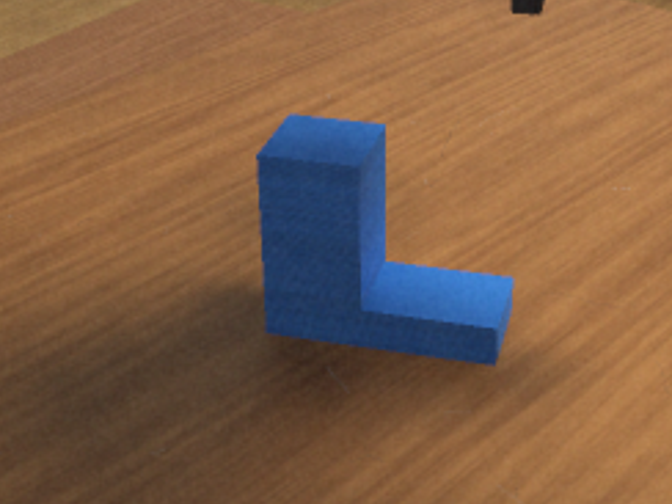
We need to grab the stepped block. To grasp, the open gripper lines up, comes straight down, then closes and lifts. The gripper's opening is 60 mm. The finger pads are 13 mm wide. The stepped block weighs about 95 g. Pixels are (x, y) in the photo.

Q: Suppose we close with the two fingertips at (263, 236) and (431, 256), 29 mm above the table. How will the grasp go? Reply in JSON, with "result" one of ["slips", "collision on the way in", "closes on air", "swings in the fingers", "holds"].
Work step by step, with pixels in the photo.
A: Way in: clear.
The fingers overlap it by 40 mm from their tips.
Width at the pads: 34 mm
Once gripped, the pads press on it head-on.
Weight: about 95 g
Center of mass: (351, 249), 10 mm horizontally from the middle of where it's gripped
The pads can hold that.
Answer: {"result": "holds"}
